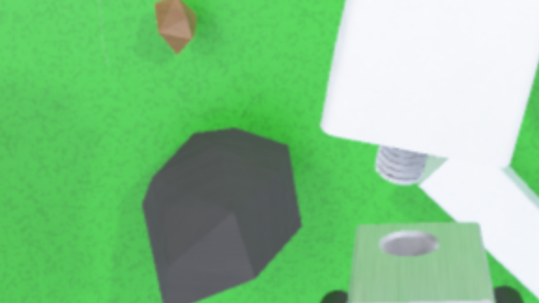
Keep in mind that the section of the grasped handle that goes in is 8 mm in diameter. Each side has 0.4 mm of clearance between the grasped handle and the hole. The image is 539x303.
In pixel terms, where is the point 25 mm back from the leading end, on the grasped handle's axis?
(433, 34)
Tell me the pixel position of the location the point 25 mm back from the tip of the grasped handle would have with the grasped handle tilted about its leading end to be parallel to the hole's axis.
(393, 15)
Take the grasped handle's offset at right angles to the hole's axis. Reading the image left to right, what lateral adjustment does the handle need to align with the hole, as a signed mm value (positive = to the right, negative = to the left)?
+1 mm
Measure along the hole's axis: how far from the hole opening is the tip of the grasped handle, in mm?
14 mm
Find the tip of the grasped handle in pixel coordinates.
(398, 170)
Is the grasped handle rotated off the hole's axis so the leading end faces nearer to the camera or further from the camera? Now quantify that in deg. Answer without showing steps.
further, 16°
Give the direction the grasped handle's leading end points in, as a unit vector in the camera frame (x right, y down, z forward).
[-0.20, 0.88, 0.43]
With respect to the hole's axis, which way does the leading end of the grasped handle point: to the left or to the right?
left
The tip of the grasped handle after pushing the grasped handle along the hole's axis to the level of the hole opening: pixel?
(402, 253)
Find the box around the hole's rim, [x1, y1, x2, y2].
[382, 232, 435, 254]
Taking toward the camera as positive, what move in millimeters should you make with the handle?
-4 mm
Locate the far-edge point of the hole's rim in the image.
(408, 232)
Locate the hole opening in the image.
(409, 243)
